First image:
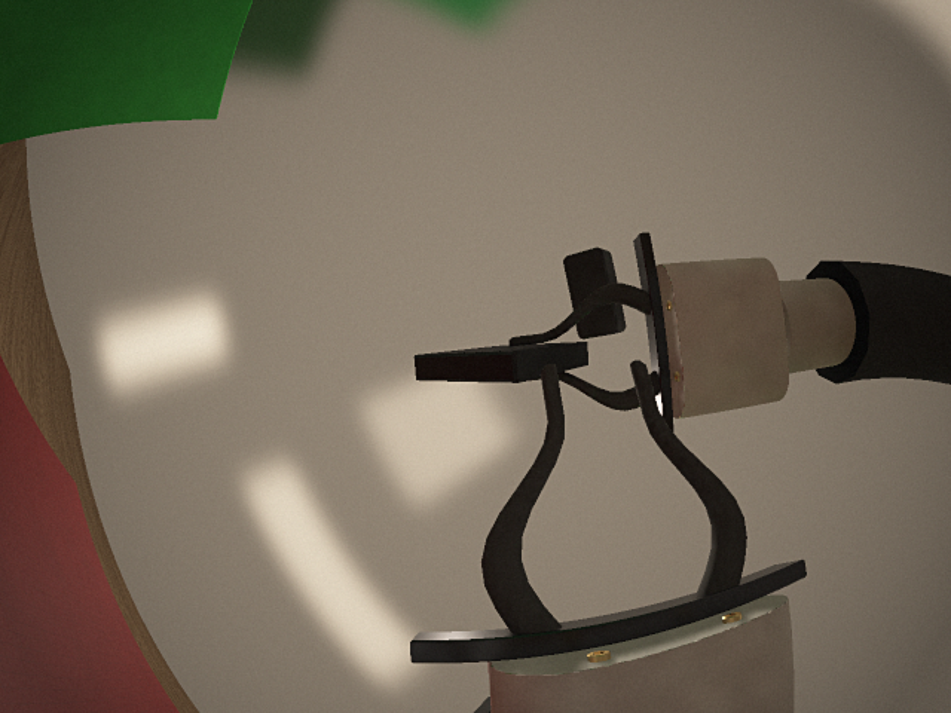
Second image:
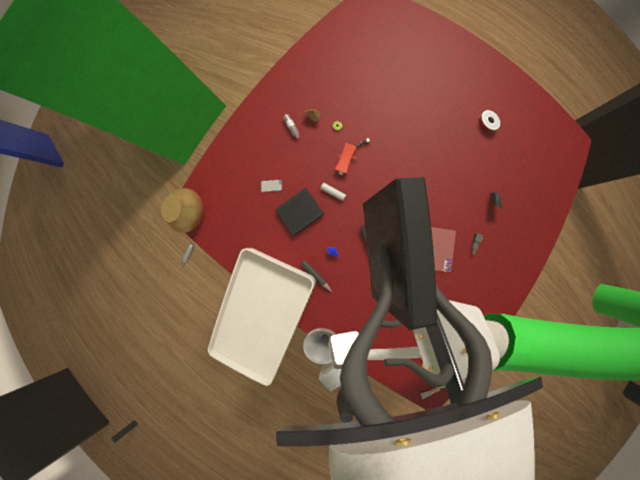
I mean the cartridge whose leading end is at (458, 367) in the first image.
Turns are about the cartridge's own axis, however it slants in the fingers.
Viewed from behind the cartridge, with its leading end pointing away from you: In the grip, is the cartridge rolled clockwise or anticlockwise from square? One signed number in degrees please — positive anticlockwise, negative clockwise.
4
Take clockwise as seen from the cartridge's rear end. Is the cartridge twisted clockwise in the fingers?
No
